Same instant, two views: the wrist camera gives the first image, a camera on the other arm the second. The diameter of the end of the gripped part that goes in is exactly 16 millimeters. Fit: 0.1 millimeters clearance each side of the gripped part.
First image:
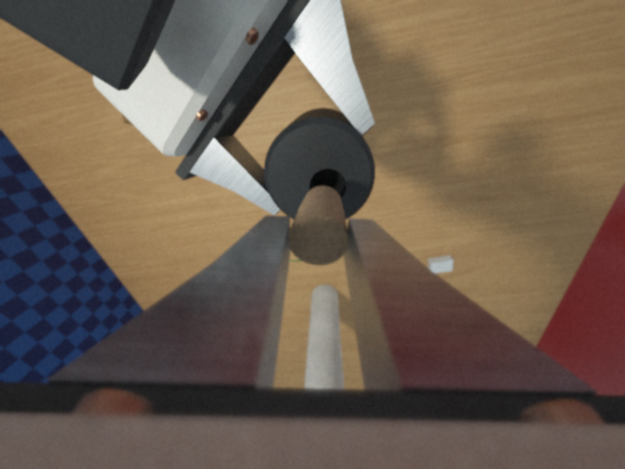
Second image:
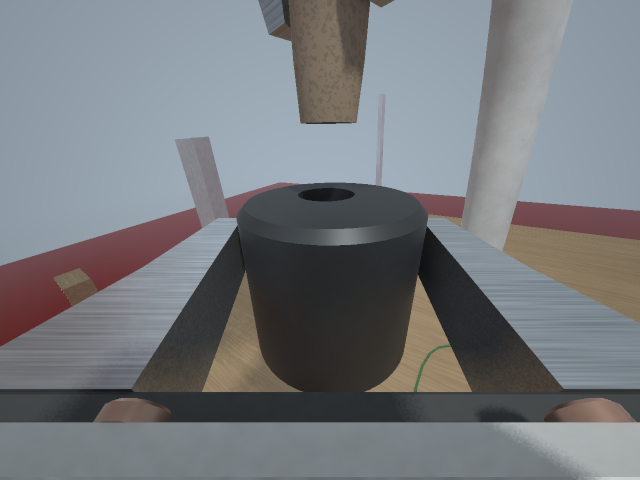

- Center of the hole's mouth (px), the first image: (327, 187)
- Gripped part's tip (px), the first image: (322, 203)
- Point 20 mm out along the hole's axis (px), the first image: (326, 207)
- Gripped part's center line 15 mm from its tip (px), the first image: (320, 224)
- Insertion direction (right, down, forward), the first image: [0.08, -0.55, 0.83]
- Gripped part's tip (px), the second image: (328, 123)
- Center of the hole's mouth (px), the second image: (326, 194)
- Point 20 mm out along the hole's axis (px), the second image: (325, 114)
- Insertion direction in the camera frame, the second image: [0.02, 0.91, 0.41]
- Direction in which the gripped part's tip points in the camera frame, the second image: [0.01, 0.90, 0.43]
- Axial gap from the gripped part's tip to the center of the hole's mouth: 18.0 mm
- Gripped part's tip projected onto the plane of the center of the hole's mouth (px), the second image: (328, 195)
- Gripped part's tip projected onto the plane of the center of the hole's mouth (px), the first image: (324, 185)
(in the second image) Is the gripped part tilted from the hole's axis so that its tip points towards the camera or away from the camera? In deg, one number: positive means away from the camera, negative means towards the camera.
+1
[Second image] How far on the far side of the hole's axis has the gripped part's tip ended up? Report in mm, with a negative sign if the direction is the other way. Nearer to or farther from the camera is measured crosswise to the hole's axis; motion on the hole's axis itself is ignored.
-1.4
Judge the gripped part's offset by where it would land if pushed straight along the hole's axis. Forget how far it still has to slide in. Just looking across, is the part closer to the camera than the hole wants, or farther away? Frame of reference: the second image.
closer
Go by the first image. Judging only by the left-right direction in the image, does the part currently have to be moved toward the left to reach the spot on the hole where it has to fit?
No
